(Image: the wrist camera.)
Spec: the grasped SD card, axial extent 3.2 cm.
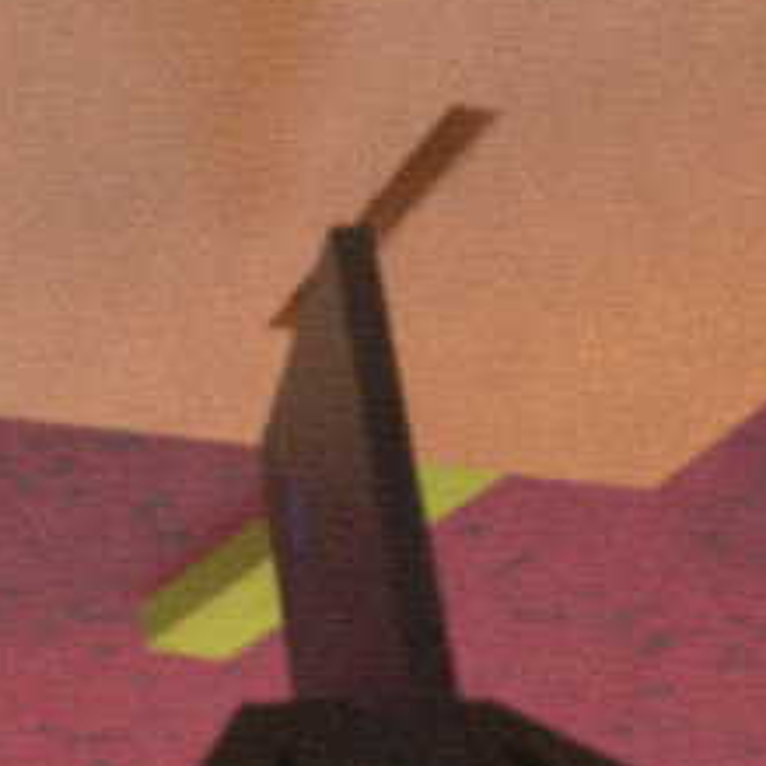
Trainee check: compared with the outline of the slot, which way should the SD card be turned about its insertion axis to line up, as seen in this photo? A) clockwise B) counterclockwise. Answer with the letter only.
A
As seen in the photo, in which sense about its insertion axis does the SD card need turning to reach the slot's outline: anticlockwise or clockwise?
clockwise
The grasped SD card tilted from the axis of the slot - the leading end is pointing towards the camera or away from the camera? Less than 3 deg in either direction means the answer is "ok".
ok
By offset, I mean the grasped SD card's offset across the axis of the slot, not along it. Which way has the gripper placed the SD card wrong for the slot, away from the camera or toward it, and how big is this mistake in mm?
Toward the camera, 2.9 mm.
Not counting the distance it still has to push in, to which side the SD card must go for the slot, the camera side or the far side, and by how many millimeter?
To the far side, 2.9 mm.
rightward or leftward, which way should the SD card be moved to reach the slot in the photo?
rightward
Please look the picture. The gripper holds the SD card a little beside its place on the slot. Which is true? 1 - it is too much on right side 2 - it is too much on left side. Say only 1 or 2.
2
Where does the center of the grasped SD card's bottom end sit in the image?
(309, 343)
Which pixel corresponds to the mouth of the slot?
(373, 231)
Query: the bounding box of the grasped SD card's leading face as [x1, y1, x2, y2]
[256, 220, 372, 446]
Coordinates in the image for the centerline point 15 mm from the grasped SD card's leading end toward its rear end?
(353, 617)
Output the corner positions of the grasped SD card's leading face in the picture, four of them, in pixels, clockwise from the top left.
(328, 221), (372, 220), (293, 446), (256, 446)
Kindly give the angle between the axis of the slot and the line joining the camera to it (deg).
60
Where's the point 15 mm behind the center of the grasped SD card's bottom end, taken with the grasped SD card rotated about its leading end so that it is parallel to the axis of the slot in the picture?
(348, 619)
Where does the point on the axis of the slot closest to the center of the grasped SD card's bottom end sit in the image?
(394, 358)
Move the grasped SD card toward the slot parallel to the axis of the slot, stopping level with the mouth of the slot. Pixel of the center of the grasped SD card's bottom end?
(291, 215)
